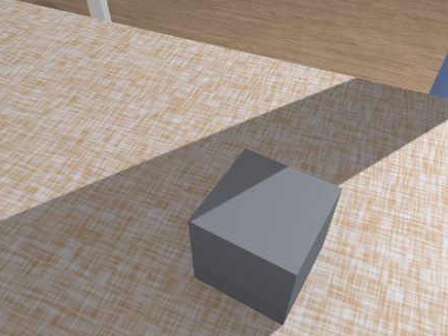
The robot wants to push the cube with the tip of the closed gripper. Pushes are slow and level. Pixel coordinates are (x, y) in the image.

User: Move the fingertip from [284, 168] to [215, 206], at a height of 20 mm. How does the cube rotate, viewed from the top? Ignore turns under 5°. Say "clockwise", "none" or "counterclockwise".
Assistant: counterclockwise
